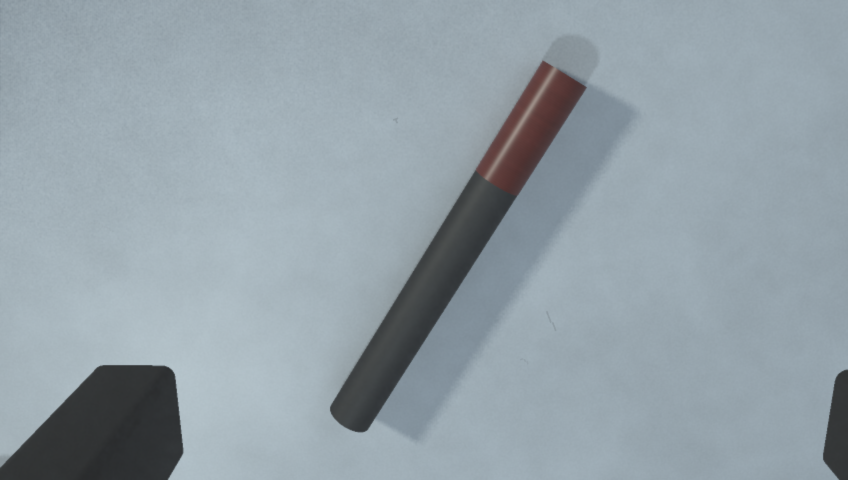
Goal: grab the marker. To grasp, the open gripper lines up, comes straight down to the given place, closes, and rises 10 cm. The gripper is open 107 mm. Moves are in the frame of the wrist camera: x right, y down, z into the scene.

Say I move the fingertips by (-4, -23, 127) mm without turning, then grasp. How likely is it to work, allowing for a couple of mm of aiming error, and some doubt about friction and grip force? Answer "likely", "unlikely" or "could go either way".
unlikely

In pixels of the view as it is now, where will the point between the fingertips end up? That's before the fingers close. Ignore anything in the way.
(450, 257)

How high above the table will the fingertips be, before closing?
11 mm

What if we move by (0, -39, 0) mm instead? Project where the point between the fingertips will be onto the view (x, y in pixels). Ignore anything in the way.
(499, 180)

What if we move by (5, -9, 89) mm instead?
(485, 310)
